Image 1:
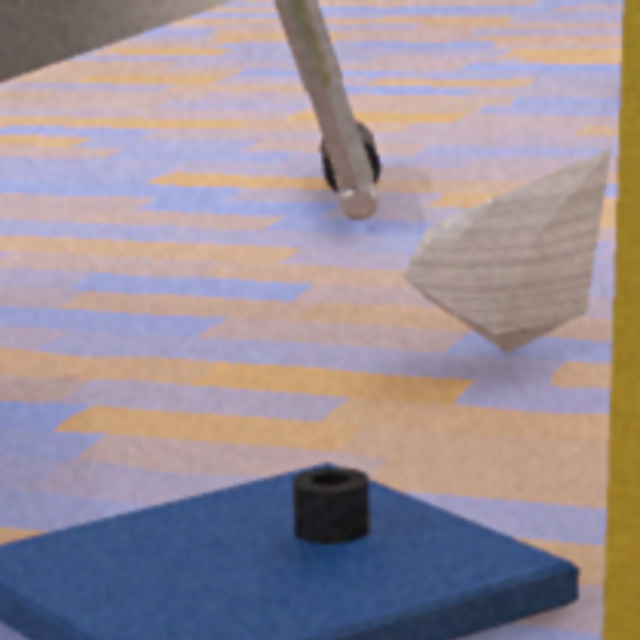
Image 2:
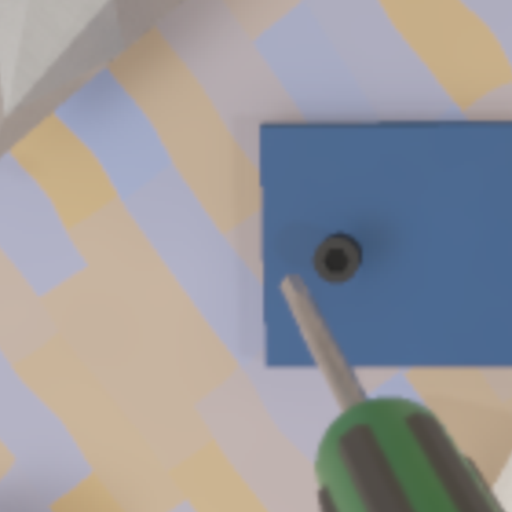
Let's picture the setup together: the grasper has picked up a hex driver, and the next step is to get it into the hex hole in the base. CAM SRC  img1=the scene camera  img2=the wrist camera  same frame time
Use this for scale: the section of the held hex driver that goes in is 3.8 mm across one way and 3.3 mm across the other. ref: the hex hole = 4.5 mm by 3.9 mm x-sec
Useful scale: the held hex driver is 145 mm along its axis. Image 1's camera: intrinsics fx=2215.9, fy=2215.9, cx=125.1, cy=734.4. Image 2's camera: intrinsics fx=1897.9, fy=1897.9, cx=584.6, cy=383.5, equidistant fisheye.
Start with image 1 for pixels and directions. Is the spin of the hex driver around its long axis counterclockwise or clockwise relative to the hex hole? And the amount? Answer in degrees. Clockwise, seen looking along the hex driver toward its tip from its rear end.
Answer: Can't tell exactly from this view: probably between 30.0 deg clockwise and 6.0 deg counterclockwise. I'd look again from closer, or from another side.
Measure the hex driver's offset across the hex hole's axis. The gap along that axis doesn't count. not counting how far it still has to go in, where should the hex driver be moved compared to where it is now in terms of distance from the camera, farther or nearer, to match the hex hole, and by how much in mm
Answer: nearer, 1.0 mm
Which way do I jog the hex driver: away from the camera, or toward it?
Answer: toward
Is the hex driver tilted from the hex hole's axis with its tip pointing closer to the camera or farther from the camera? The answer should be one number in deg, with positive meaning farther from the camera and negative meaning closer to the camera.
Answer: 3.6
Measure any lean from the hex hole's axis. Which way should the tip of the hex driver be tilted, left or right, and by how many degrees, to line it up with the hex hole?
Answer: Left, 17.5 degrees
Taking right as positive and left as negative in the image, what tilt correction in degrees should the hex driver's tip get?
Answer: -17.5°
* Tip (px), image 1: [357, 184]
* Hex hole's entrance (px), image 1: [330, 479]
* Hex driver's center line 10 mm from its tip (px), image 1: [323, 84]
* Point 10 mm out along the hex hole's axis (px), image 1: [328, 382]
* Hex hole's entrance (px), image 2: [336, 260]
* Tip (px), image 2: [292, 284]
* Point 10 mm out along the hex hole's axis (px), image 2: [328, 270]
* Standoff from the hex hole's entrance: 29.1 mm
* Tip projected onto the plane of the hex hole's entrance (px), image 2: [317, 254]
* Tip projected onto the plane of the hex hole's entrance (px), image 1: [362, 475]
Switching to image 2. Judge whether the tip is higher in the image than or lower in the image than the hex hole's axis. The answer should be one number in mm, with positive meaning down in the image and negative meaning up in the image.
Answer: -1.0
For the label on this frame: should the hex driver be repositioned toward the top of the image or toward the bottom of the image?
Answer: Bottom
